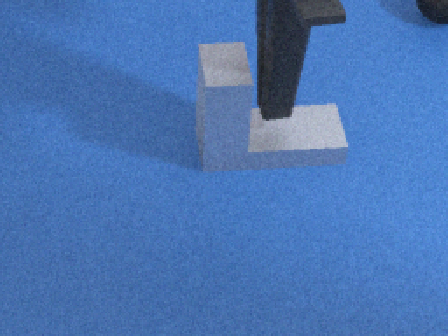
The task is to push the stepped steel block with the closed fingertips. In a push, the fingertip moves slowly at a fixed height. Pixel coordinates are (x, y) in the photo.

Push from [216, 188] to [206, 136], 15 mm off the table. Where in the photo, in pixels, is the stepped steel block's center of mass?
[245, 117]

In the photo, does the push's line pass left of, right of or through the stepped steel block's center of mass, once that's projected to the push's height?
Left of it

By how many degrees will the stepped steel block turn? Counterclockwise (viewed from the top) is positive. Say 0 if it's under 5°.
-35
